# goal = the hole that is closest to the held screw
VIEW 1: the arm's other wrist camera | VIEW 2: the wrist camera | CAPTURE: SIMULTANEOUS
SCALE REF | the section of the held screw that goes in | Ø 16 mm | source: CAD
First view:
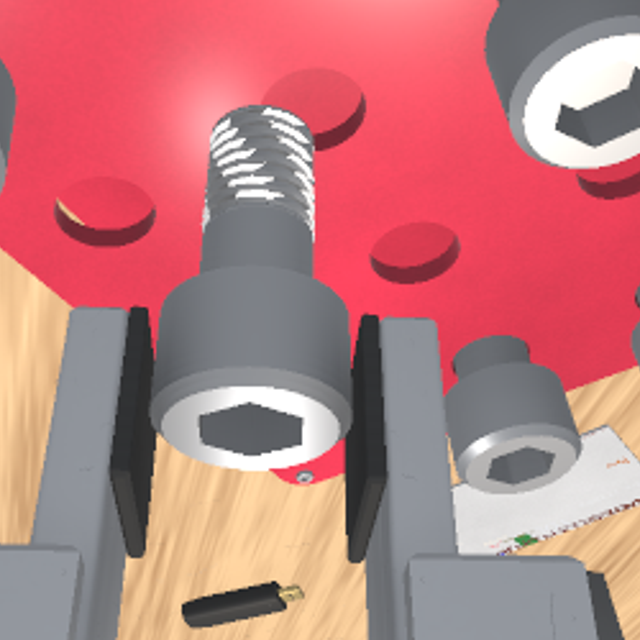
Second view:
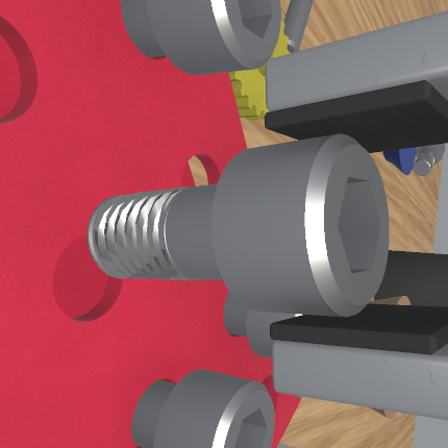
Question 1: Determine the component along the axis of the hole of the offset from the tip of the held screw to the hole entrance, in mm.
7.0

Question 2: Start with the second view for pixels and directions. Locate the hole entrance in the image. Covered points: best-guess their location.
(91, 278)

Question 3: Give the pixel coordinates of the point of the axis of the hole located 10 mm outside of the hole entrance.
(129, 283)

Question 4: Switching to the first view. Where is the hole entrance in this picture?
(312, 111)

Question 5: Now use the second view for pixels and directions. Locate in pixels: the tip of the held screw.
(121, 236)

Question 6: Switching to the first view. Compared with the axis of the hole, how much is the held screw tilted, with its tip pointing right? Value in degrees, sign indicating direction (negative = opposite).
6

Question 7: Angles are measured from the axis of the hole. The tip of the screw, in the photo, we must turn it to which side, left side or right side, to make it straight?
left

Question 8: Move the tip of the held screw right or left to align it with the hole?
right

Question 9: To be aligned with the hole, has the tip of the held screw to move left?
no

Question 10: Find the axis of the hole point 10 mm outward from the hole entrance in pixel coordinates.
(319, 154)

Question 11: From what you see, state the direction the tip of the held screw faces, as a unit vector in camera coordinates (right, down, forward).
[0.00, -0.80, 0.61]

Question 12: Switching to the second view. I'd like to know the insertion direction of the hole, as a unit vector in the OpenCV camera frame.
[-0.89, -0.08, 0.44]

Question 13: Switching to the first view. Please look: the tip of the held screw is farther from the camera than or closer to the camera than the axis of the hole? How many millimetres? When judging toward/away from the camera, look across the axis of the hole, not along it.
1.8 mm closer

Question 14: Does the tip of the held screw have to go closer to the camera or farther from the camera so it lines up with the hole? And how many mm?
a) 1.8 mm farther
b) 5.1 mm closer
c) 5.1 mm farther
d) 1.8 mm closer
a

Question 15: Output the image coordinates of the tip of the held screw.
(261, 139)

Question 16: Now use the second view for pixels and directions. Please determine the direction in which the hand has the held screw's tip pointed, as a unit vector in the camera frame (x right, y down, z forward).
[-0.85, 0.02, 0.53]

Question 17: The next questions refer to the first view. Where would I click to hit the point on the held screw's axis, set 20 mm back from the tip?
(258, 244)

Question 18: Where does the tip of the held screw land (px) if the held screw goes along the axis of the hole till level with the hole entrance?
(258, 109)

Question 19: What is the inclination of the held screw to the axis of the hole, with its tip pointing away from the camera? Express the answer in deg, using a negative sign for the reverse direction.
-5

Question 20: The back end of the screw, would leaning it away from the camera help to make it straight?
No

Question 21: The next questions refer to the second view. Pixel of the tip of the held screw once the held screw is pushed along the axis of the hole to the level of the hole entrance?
(95, 234)

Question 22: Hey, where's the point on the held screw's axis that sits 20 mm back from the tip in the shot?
(201, 233)
